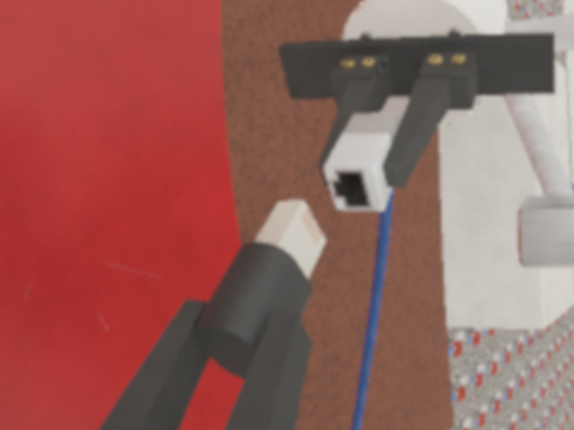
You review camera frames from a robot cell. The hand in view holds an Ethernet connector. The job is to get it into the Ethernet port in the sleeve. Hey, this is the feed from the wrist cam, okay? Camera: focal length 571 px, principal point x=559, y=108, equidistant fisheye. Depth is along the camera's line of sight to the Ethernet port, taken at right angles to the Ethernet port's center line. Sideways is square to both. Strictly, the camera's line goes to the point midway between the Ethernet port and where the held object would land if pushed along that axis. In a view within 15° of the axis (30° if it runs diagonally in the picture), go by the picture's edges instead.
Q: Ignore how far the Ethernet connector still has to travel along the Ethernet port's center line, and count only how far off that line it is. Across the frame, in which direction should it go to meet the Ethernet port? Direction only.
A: right
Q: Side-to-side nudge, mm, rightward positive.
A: 8 mm
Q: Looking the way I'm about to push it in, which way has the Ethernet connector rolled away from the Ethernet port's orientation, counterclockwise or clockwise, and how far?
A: Counterclockwise, 9.2°.
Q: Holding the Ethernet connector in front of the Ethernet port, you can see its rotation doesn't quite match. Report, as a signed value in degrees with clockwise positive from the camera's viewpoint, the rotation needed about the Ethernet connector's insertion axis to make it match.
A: +9.2 degrees
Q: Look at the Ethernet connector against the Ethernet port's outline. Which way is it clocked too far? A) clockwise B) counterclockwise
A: B
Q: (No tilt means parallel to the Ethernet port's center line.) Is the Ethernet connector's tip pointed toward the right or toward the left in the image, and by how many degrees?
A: Toward the right, 1.6°
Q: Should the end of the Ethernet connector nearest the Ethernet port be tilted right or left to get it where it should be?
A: left
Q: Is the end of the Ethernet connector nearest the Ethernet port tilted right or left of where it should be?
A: right
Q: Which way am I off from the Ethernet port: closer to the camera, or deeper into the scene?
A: Closer to the camera.
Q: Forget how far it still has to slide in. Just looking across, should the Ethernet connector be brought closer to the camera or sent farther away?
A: farther away
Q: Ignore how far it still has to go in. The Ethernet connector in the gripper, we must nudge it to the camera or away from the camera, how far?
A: Away from the camera, 12 mm.
